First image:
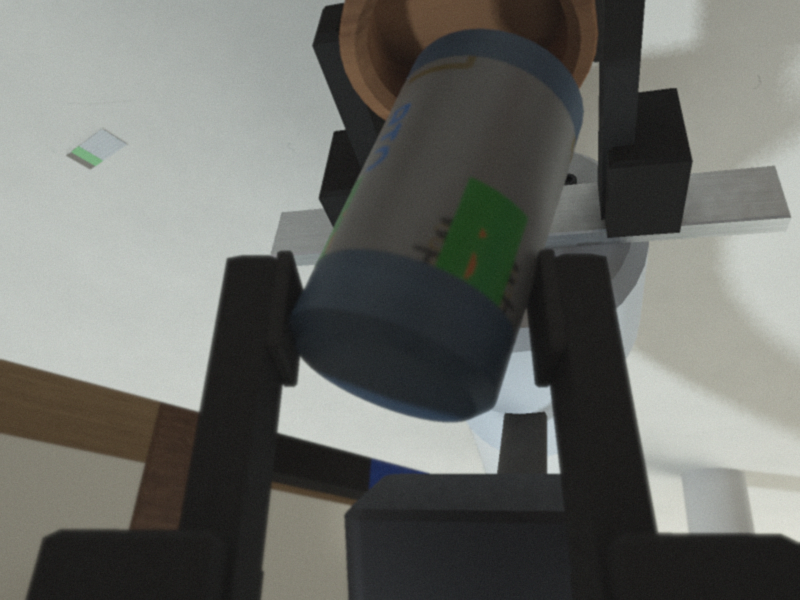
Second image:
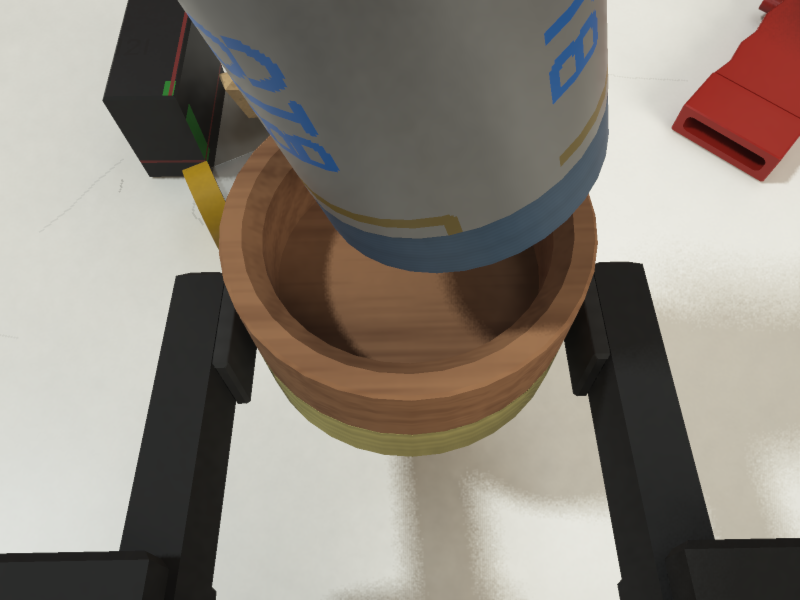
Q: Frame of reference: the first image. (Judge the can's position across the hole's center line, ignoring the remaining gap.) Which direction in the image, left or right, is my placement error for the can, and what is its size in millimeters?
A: Right, 5.6 mm
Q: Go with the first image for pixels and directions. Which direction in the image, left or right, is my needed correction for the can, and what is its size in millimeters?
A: Left, 5.6 mm
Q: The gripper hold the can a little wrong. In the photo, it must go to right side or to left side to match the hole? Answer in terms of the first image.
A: Left side
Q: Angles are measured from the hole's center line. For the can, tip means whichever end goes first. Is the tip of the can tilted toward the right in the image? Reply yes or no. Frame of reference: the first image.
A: yes
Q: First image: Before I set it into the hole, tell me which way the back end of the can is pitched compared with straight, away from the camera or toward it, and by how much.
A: Away from the camera by 1.5°
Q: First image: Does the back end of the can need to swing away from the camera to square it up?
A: No
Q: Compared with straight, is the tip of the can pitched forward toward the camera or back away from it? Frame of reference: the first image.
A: The tip is pitched forward toward the camera.
